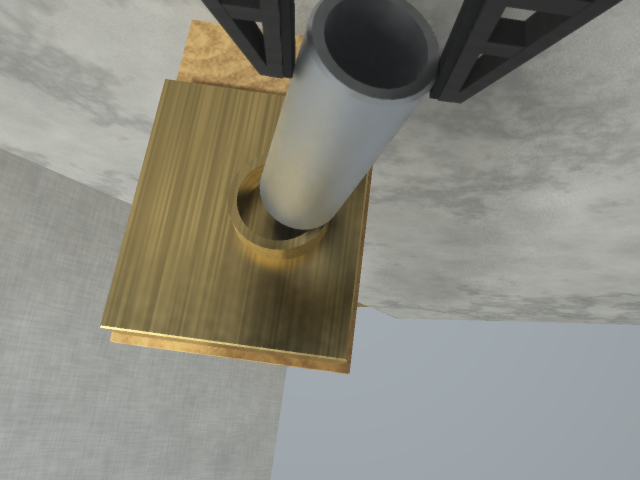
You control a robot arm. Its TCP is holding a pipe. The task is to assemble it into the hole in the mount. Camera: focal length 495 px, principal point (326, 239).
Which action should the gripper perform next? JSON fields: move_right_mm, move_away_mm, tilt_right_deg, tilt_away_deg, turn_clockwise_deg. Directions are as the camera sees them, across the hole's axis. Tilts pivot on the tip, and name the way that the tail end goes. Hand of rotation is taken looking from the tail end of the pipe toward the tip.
{"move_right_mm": -6.4, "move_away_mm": -1.7, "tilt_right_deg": -11, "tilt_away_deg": 0, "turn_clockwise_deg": 0}
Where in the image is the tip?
(301, 189)
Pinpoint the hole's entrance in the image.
(279, 199)
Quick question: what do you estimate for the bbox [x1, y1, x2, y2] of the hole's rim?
[236, 160, 322, 240]
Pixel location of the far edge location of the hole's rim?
(278, 160)
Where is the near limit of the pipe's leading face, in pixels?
(303, 229)
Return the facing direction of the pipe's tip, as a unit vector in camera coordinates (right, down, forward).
[-0.24, 0.30, 0.92]
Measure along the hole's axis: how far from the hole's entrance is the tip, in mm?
2.5 mm
